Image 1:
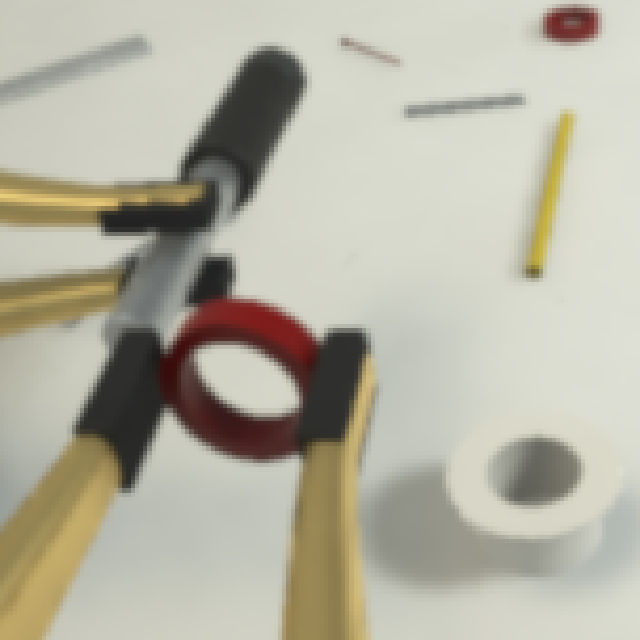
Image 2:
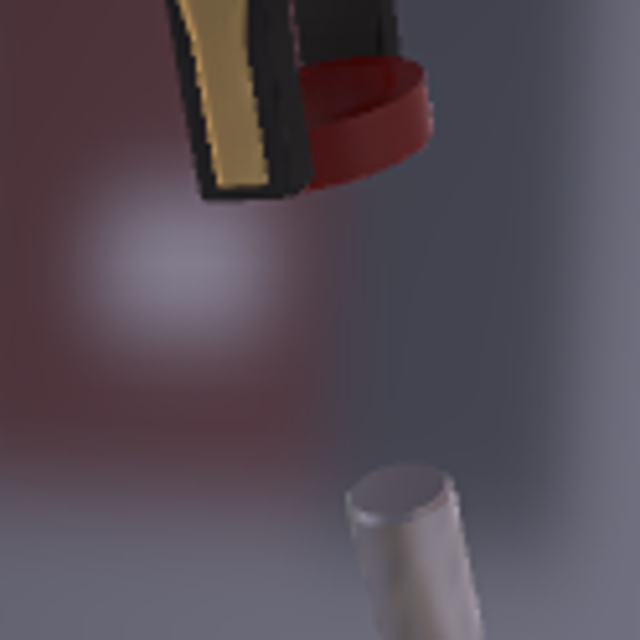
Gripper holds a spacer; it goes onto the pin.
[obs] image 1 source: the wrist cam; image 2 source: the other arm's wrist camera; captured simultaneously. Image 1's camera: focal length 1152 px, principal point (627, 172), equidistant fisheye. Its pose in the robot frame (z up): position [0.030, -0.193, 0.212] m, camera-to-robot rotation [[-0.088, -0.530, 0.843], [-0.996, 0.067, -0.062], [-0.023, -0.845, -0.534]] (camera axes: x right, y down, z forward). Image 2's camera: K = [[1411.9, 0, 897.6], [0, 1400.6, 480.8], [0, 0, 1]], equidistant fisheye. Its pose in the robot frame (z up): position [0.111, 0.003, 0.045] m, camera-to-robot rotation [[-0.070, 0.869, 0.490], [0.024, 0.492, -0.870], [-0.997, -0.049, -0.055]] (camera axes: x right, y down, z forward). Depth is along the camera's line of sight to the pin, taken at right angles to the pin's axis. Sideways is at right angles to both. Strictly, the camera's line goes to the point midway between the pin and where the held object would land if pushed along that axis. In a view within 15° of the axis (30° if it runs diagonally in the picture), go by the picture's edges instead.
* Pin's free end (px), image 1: (129, 343)
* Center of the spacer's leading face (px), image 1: (253, 367)
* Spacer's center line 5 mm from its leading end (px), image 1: (243, 387)
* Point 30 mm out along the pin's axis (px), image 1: (74, 454)
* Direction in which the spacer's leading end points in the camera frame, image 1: [0.02, -0.45, 0.89]
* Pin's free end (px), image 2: (397, 488)
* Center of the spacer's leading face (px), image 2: (329, 149)
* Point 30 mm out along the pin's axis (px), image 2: (344, 210)
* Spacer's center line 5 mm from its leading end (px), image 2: (321, 110)
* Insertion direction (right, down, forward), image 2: [0.00, 0.85, 0.53]
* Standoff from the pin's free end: 25.6 mm
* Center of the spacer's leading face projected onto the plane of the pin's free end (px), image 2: (364, 347)
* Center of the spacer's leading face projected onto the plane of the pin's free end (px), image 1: (288, 272)

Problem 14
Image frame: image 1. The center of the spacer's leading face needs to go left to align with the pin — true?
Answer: Yes

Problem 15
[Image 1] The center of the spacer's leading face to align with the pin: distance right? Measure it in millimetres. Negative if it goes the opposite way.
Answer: -19.9

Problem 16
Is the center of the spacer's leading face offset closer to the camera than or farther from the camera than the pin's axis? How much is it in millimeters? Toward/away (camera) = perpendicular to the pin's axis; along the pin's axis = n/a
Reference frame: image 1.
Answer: Closer, 29.5 mm

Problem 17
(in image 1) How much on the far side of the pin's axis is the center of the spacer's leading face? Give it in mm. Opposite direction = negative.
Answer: -29.5

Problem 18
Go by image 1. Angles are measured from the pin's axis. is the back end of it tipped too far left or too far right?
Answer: left

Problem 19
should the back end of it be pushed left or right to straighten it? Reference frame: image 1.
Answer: right
